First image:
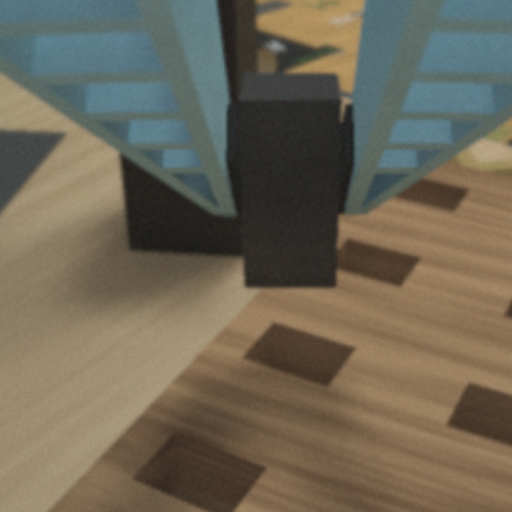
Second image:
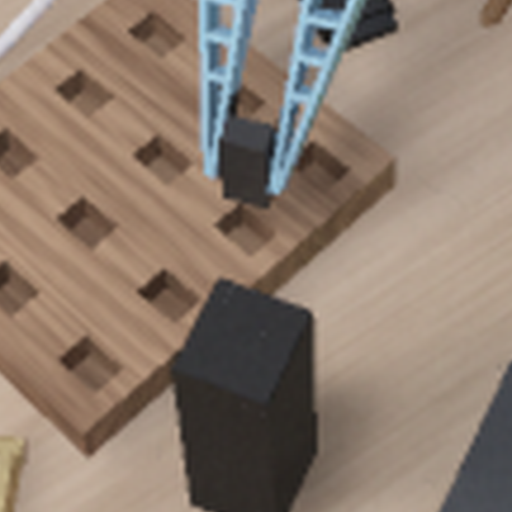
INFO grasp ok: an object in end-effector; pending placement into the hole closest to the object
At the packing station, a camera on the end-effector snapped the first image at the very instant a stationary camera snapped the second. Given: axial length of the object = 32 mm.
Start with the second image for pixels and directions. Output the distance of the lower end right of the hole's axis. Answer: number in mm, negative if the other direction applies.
2.3
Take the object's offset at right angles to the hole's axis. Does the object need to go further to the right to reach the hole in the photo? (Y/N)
N
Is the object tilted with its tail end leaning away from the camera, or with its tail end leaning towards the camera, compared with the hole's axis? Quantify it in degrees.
0°
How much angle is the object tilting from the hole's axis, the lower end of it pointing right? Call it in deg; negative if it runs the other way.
0
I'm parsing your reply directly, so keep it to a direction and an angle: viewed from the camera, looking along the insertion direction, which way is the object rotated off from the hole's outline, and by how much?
counterclockwise 28°
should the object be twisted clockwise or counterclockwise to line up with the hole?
clockwise
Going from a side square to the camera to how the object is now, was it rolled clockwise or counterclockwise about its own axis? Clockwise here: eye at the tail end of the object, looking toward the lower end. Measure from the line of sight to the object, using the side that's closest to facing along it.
Clockwise
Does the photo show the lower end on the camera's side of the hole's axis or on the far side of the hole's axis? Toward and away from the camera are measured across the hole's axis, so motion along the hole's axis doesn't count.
Far side
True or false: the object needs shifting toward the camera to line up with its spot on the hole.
True
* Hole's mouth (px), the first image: [299, 353]
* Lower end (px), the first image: [290, 272]
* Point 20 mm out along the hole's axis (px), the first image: [300, 256]
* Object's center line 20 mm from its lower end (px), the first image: [290, 159]
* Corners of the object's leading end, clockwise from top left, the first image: [249, 257], [331, 257], [333, 288], [247, 288]
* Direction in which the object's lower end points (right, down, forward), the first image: [0.00, 0.86, 0.52]
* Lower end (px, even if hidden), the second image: [250, 192]
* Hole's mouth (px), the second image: [245, 229]
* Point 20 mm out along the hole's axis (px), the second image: [243, 194]
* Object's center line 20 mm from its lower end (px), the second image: [248, 155]
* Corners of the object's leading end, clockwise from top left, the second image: [234, 175], [276, 185], [267, 209], [225, 198]
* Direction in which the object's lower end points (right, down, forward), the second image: [0.06, 0.59, 0.81]
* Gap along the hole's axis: 18.5 mm
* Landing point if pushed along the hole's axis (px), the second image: [252, 224]
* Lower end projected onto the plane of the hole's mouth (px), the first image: [290, 362]
